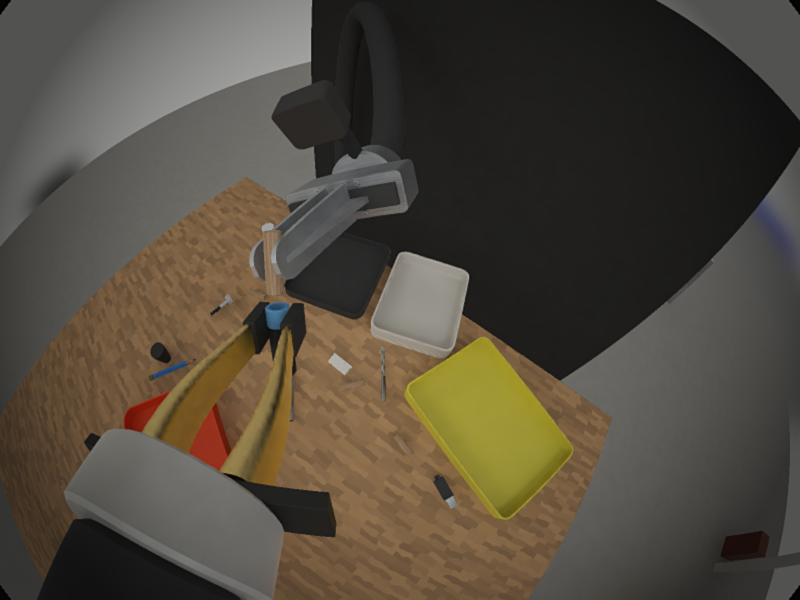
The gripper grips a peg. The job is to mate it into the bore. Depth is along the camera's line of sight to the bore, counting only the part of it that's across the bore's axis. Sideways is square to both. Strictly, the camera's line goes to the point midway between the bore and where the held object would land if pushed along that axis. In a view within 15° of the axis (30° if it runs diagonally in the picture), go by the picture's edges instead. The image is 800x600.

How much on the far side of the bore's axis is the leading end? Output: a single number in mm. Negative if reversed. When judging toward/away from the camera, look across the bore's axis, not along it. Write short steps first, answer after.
Leading end at (275, 293), bore at (277, 306)
Gap along the axis ≈ 9.4 mm
Pushed straight in, it lands at (277, 309)
Its miss has a component of 2.9 px to the near side
Scale that way ≈ 0.66 px/mm
Offset = 2.9 / 0.66 = 4.4 mm
=> -4.4
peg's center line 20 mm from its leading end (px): (273, 258)
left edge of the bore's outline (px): (268, 307)
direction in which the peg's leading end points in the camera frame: [-0.04, 0.95, 0.31]
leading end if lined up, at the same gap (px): (275, 291)
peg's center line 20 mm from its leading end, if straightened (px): (272, 258)
